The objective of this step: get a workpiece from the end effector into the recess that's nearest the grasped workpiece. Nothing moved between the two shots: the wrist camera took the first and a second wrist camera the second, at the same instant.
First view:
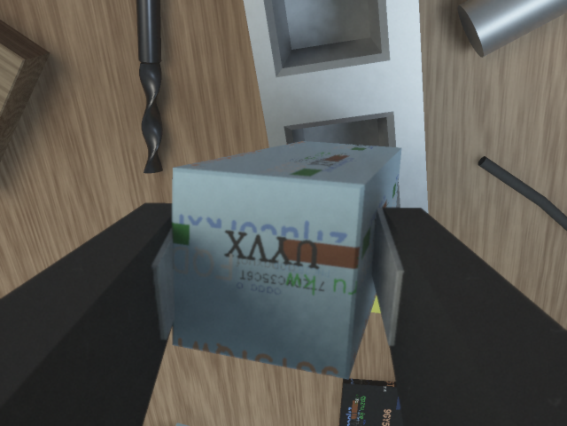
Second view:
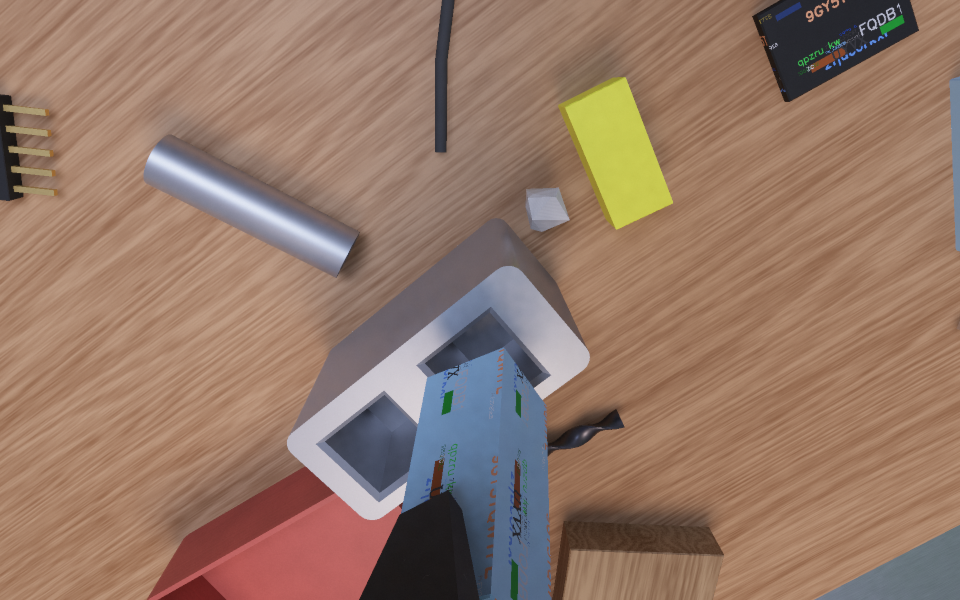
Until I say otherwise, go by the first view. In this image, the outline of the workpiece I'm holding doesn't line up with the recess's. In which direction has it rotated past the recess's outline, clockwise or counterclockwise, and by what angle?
Clockwise, 9.4°.
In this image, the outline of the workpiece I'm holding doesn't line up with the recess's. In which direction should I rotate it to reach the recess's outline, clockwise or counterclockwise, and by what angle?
Counterclockwise, 9.4°.
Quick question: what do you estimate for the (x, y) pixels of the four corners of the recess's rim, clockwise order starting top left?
(291, 131), (387, 118), (394, 207), (304, 216)
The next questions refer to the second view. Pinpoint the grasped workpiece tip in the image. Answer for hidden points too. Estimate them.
(487, 390)
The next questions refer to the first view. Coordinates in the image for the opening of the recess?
(343, 170)
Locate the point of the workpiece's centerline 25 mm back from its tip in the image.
(330, 208)
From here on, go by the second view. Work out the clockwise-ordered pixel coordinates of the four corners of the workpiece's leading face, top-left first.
(429, 377), (503, 347), (544, 403), (472, 428)
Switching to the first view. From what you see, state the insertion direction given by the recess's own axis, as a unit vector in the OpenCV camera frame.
[0.08, -0.42, 0.90]
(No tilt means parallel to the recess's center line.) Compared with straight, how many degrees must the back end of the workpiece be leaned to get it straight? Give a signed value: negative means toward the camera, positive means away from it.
+15.1°
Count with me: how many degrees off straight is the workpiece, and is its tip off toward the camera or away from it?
15.1 degrees, away from the camera.
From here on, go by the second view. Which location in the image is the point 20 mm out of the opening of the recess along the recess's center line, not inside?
(486, 398)
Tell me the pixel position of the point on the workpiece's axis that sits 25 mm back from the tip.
(482, 453)
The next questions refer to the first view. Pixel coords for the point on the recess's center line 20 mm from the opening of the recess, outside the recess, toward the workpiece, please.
(345, 195)
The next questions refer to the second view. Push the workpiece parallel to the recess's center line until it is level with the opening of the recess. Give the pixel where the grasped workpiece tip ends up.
(485, 367)
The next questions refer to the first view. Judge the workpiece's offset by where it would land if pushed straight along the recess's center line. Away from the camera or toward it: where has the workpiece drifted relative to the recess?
Away from it
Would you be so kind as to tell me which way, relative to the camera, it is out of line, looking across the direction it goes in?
Away from the camera
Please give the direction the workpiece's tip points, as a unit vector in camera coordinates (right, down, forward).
[0.28, -0.18, 0.94]
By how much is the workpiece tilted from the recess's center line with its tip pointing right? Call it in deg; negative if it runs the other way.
10.2
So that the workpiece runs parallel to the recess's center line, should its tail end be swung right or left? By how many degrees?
10.2 degrees right
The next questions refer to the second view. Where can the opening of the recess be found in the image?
(484, 370)
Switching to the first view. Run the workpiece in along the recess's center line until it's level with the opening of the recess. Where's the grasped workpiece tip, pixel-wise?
(345, 172)
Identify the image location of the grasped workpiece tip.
(347, 193)
